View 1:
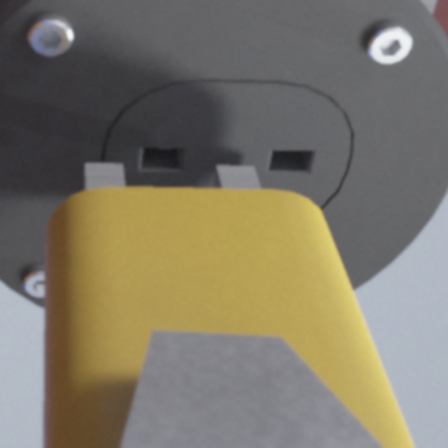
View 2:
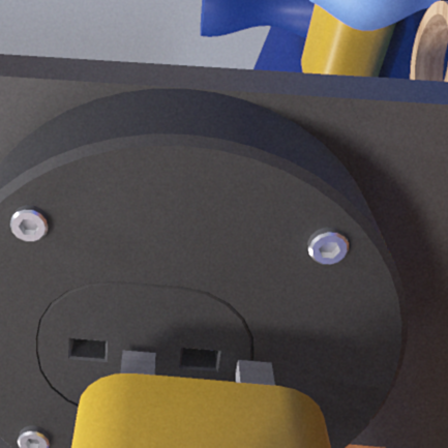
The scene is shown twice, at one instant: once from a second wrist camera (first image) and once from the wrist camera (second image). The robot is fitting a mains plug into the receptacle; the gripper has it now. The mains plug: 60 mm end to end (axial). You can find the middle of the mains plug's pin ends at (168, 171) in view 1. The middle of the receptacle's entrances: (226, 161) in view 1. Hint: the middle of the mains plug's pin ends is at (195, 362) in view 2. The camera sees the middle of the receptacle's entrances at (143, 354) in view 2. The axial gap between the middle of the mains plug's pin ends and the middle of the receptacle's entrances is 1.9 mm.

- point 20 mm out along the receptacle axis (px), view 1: (251, 255)
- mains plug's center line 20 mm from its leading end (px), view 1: (185, 267)
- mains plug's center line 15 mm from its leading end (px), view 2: (197, 423)
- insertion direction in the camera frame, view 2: [0.08, -0.46, 0.89]
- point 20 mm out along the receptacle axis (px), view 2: (138, 434)
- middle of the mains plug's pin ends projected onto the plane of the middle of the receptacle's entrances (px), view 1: (166, 163)

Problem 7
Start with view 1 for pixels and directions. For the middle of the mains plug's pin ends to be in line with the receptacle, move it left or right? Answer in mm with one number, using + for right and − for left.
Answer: 10

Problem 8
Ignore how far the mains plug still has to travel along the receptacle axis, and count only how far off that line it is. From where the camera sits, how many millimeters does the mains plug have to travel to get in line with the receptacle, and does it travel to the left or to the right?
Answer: 10 mm, to the right

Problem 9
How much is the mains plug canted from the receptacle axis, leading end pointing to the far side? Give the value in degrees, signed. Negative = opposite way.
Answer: 0.9
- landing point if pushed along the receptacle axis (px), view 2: (195, 355)

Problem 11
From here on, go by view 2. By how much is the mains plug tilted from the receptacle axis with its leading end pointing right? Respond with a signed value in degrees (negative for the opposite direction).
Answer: 0.0
